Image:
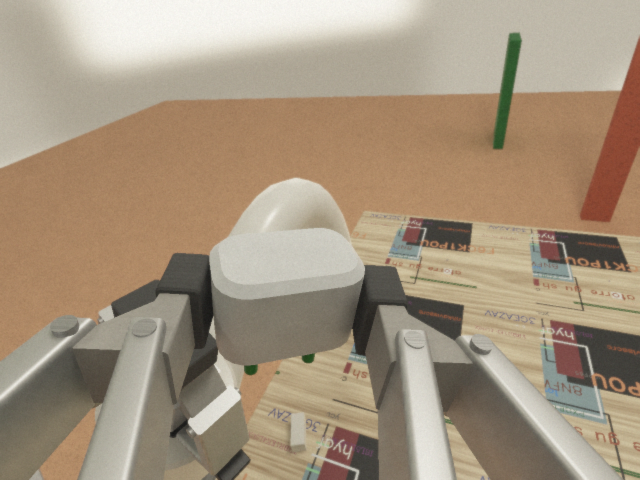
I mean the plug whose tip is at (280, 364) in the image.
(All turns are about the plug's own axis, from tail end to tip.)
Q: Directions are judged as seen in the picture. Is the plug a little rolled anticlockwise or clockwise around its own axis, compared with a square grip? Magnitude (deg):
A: anticlockwise, 16 deg

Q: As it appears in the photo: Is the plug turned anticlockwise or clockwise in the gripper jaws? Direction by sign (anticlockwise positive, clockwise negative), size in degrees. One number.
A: 16
